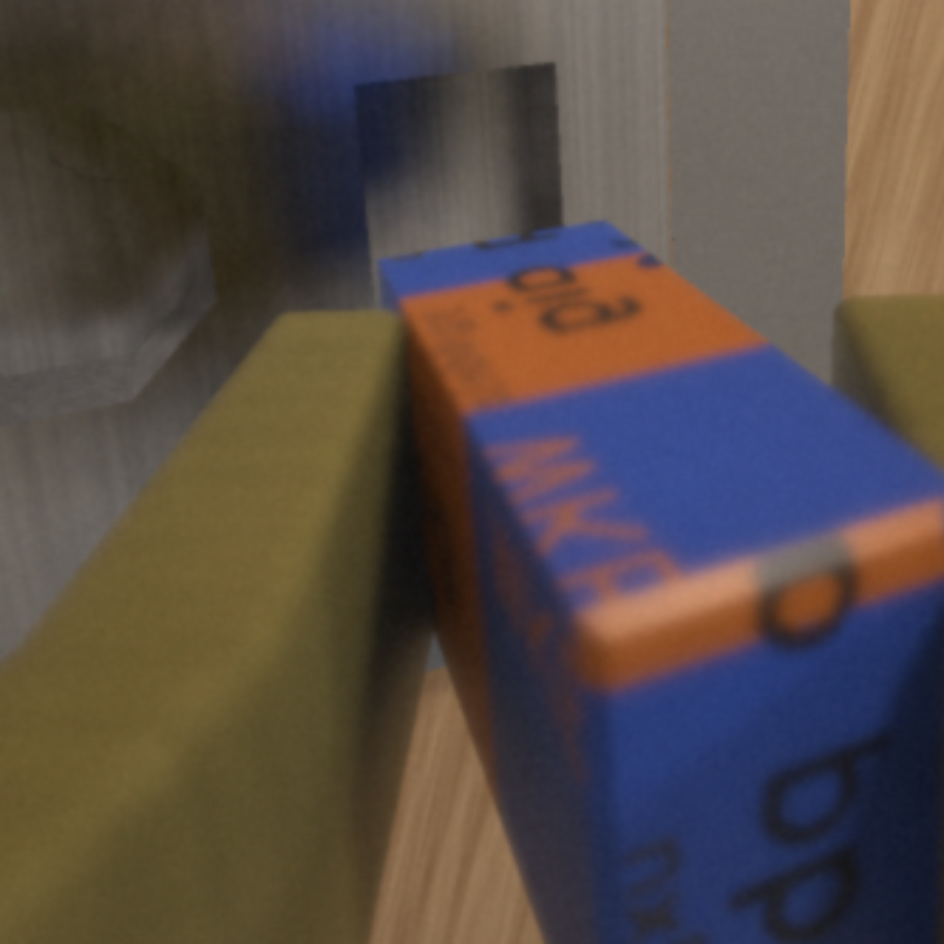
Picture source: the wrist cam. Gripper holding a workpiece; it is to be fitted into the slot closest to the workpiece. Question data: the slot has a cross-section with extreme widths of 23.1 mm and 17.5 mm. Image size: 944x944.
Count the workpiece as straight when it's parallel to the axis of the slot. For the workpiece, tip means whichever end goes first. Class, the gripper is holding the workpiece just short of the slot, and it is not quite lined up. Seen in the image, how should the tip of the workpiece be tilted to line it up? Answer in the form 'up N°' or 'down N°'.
up 3°
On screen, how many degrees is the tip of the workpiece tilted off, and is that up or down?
3°, down
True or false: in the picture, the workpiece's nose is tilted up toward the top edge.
False
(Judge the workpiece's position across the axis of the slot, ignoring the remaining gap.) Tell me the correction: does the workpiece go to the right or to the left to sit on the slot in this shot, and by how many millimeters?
To the right, 3.3 millimeters
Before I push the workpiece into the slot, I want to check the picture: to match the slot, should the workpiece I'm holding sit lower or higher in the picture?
higher
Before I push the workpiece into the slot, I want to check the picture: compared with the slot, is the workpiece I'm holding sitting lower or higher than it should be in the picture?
lower
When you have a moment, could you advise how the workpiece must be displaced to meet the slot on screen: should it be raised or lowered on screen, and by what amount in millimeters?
Raised, 5.3 mm
